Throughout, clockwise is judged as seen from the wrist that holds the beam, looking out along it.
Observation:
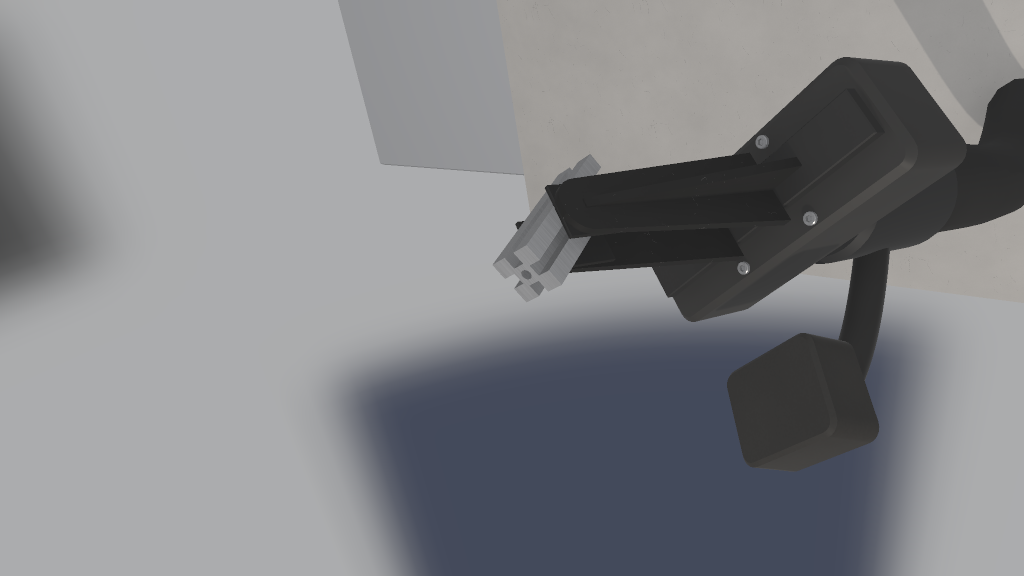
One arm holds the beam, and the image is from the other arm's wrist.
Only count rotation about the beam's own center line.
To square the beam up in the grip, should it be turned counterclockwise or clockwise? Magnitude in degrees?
Clockwise, 14.2°

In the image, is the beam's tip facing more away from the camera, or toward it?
Toward

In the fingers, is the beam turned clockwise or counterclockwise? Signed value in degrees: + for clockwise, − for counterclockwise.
-14.2
